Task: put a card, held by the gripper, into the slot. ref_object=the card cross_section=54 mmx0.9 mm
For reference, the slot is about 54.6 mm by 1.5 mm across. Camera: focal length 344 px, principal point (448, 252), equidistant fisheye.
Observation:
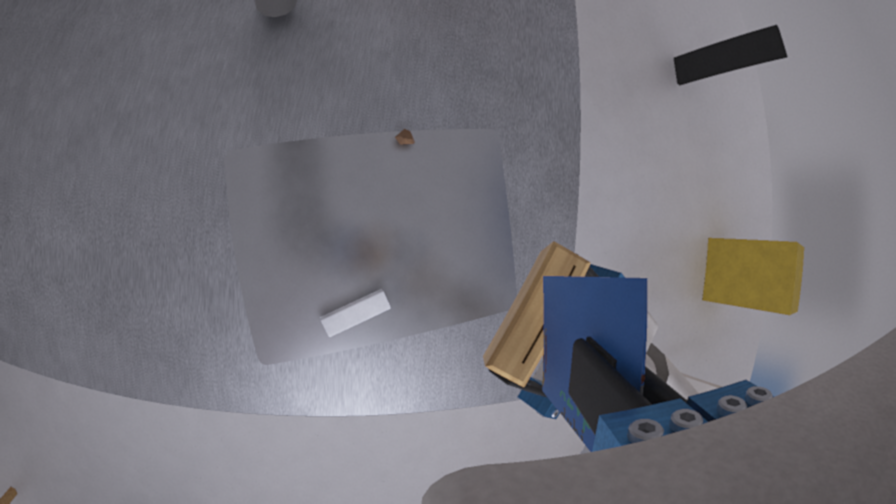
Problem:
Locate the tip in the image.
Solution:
(544, 334)
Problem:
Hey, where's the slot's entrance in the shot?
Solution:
(550, 314)
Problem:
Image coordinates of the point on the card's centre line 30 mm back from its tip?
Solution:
(565, 348)
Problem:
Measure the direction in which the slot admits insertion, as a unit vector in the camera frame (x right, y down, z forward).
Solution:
[0.07, 0.15, 0.99]
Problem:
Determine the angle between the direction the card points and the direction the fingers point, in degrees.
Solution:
9.6°
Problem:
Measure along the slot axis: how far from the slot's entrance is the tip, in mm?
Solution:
Can't tell exactly from nearly end-on: about 0 to 12 mm. A look from the side would help.
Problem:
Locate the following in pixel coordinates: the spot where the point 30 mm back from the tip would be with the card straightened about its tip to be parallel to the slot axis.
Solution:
(560, 341)
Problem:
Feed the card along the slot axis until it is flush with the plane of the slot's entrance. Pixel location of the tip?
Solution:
(540, 333)
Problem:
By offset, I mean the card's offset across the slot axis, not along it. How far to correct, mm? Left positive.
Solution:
-5.0 mm
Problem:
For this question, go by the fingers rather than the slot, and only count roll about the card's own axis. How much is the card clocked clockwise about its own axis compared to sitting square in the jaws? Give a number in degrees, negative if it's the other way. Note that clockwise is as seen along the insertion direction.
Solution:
0.0
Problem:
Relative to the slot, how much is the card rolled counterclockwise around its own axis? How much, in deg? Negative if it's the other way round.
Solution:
30.9
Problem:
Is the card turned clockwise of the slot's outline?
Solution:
No.
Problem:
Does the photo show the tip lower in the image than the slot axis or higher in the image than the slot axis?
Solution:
lower
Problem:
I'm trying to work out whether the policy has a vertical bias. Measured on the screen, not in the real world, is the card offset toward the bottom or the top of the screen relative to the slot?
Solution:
Bottom
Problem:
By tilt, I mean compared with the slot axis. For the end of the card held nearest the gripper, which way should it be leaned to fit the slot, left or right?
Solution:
left
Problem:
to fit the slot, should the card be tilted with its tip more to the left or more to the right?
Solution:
right
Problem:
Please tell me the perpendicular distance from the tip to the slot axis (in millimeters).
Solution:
10.3 mm
